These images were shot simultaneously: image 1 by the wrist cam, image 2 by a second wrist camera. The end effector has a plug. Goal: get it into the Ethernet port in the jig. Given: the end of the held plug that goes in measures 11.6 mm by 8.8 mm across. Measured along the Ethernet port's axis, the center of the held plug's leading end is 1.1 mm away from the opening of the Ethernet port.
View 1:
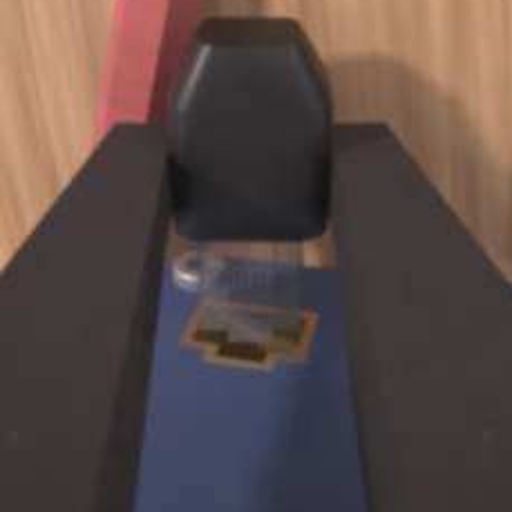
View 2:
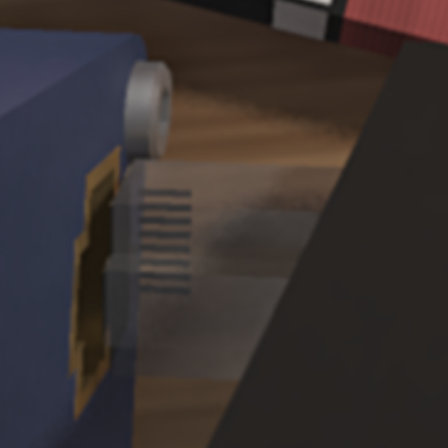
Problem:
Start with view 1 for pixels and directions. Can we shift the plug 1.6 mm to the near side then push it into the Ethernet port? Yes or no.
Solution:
No. Turn the plug 13° clockwise, as seen from its tail end. Then make that move, and guide it straight in.
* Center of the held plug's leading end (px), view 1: (250, 314)
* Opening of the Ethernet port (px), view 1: (250, 329)
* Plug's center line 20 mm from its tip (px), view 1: (250, 172)
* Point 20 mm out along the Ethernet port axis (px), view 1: (250, 187)
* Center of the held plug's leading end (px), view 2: (120, 264)
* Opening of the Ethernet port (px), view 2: (98, 276)
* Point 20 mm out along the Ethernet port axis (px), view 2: (412, 288)
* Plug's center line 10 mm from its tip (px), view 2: (275, 270)
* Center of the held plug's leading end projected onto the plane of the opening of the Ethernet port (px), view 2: (103, 263)
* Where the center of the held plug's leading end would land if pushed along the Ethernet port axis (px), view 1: (250, 321)
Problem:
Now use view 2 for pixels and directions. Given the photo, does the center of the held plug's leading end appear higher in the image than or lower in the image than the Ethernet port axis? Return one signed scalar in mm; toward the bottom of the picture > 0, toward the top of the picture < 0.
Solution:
-0.8
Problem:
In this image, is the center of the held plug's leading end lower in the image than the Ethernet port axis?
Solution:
No
